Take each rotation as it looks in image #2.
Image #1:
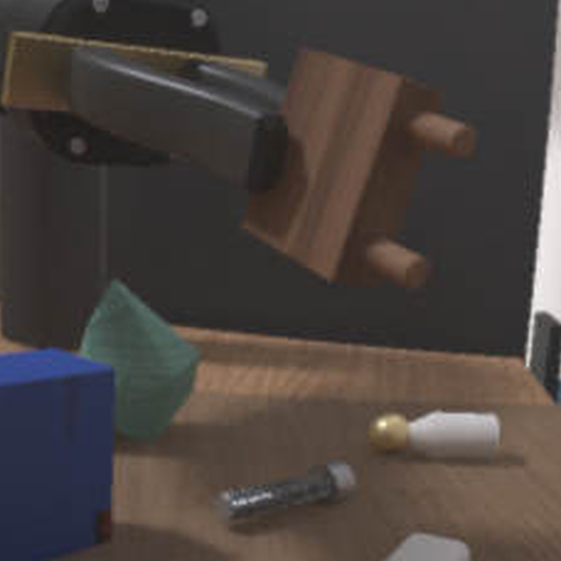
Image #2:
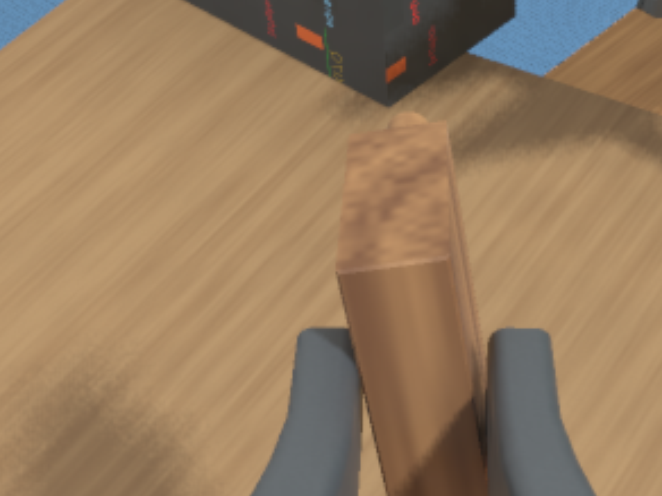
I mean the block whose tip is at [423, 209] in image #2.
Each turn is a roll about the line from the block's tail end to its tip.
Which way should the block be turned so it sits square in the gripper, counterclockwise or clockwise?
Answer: Clockwise

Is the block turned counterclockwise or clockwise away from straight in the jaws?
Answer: Counterclockwise
